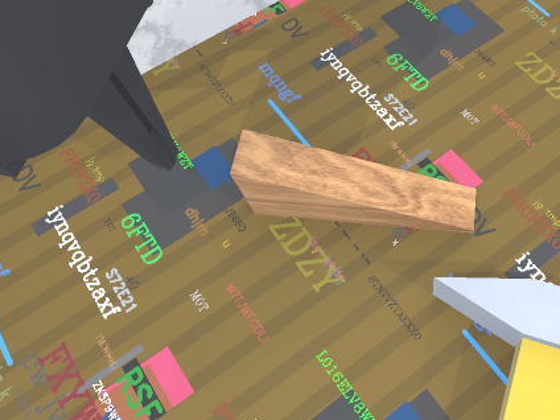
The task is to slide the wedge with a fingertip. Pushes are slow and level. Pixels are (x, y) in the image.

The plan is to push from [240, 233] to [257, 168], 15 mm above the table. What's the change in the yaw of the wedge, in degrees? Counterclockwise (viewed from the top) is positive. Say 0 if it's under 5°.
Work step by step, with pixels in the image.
In the image, it goes mostly up.
The center of mass is at [331, 187].
The push's line passes left of the center of mass.
Pushing up, left of the center of mass, turns it clockwise.
Answer: -25
